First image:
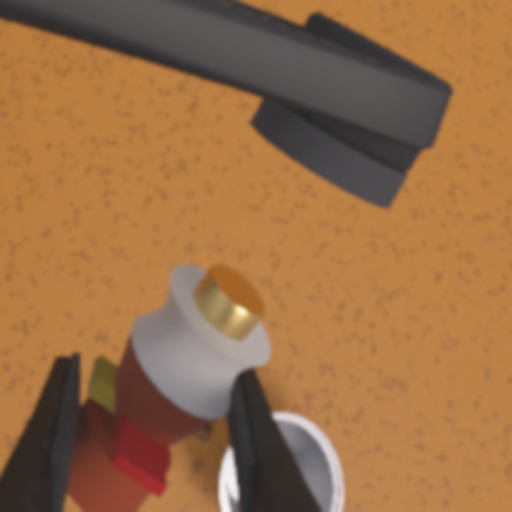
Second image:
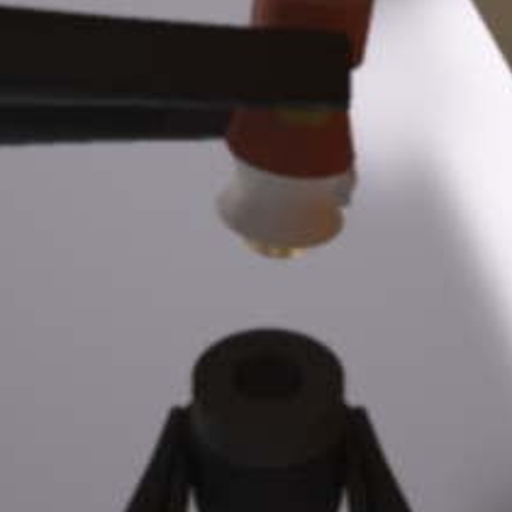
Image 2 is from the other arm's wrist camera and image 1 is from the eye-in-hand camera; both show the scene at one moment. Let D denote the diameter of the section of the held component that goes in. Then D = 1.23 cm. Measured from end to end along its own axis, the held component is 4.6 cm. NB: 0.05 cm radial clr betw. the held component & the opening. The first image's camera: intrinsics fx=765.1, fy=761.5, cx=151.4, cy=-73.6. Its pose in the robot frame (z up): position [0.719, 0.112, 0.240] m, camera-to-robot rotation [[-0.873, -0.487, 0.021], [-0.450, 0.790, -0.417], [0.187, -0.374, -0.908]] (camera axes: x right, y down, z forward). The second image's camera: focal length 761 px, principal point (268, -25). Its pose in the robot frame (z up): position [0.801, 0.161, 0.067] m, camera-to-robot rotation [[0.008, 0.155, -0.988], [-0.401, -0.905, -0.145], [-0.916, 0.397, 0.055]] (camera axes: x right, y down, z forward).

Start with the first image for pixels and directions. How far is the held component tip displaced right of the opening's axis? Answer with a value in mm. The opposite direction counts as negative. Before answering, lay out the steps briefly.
Leading end at (238, 288), opening at (318, 162)
Gap along the axis ≈ 27.3 mm
Pushed straight in, it lands at (310, 157)
Its miss has a component of 8.9 px left
Scale that way ≈ 5.79 px/mm
Offset = 8.9 / 5.79 = 1.5 mm
=> -1.5
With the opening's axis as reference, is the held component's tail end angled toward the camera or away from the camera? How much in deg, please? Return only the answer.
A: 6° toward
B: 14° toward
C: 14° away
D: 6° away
D
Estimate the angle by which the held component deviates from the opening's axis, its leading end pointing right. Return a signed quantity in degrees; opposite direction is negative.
8
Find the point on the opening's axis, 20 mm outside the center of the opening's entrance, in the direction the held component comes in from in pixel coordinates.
(264, 259)
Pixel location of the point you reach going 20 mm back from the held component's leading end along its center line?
(175, 370)
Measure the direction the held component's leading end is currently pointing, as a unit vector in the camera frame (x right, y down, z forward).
[0.57, -0.81, -0.12]
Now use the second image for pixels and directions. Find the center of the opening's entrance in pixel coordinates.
(268, 375)
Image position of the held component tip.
(275, 238)
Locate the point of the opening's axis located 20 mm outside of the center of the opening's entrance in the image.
(268, 273)
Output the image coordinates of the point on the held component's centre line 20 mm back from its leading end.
(291, 135)
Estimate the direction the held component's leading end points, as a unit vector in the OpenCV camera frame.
[-0.14, 0.96, 0.25]
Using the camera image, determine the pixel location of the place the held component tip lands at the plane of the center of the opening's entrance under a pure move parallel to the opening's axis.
(274, 379)
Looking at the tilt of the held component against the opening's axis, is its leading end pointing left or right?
Left
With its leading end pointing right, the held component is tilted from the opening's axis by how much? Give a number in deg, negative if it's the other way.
-8
